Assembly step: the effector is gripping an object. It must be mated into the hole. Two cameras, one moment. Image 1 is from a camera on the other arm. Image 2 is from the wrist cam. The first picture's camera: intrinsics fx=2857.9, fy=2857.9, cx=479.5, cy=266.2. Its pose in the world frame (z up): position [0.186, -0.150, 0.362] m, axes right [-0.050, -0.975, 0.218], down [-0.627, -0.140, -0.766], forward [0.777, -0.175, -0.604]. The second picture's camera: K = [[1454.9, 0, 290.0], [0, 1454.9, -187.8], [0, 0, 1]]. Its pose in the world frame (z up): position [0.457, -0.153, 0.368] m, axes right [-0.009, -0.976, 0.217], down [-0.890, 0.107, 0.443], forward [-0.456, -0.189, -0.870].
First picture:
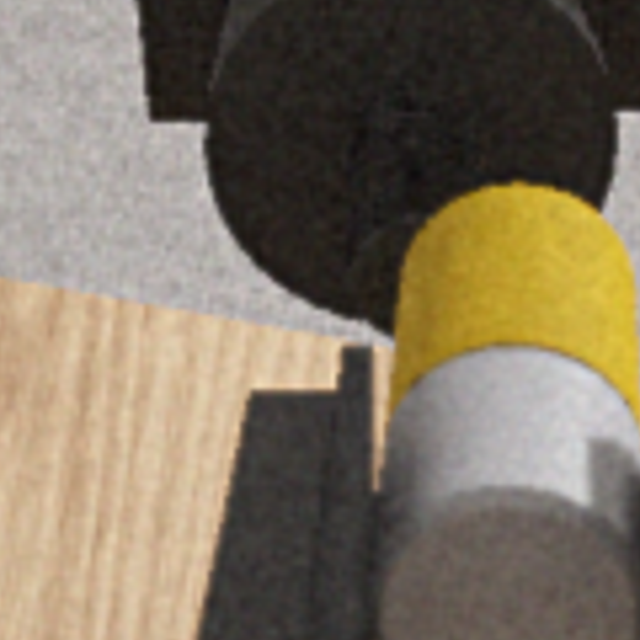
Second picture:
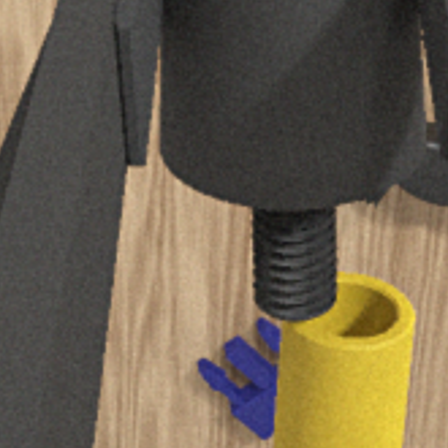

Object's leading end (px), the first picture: (423, 284)
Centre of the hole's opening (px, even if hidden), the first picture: (518, 289)
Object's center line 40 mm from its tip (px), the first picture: (403, 38)
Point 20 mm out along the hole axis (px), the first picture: (522, 162)
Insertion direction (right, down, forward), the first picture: [-0.03, 0.45, -0.89]
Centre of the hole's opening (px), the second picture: (349, 307)
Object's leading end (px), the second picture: (295, 297)
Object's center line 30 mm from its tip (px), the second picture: (291, 61)
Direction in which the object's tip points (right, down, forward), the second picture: [0.02, 0.96, 0.28]
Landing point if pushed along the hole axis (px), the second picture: (295, 303)
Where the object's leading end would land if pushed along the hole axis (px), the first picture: (422, 289)
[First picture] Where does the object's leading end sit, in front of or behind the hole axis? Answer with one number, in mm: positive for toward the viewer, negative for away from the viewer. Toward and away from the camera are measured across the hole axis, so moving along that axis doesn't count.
-0.5
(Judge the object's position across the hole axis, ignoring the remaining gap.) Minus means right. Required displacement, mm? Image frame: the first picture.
-6.2 mm
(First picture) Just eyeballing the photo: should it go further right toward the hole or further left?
It should go further right.
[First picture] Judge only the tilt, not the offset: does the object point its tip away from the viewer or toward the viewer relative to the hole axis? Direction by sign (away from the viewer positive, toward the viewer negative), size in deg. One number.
+1
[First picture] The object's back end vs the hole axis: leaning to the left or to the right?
Left
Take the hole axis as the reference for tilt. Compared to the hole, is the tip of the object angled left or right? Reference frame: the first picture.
Right.
